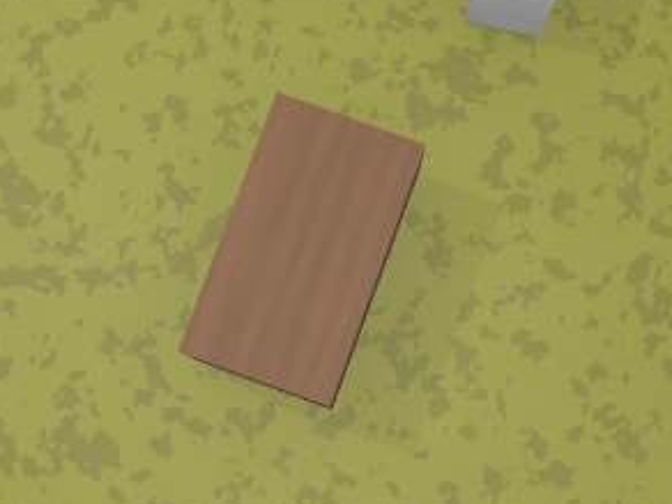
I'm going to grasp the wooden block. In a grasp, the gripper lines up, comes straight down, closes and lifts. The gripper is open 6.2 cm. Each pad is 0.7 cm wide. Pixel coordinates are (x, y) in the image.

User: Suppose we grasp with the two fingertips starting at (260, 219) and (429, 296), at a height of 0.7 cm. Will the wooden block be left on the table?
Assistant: Yes.
